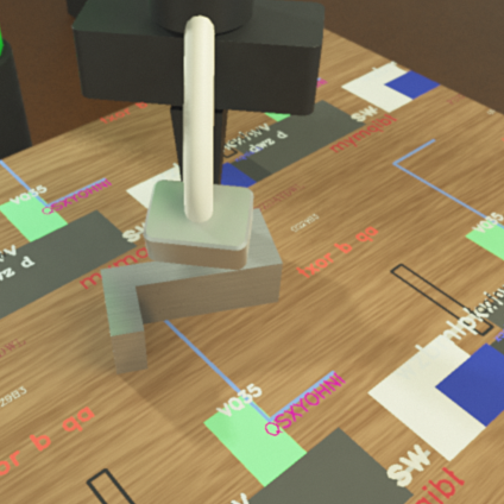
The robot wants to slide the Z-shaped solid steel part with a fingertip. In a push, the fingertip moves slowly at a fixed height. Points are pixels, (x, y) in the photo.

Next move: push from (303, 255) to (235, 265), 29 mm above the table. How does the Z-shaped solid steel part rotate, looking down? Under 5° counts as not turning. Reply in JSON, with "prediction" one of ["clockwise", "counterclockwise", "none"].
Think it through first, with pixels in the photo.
In the photo, it goes mostly left.
The center of mass is at (192, 286). Projected to the push's height, it's at (192, 273).
The push's line passes through the center of mass.
Pushing left, through the center of mass, slides it with almost no turn.
Answer: {"prediction": "none"}
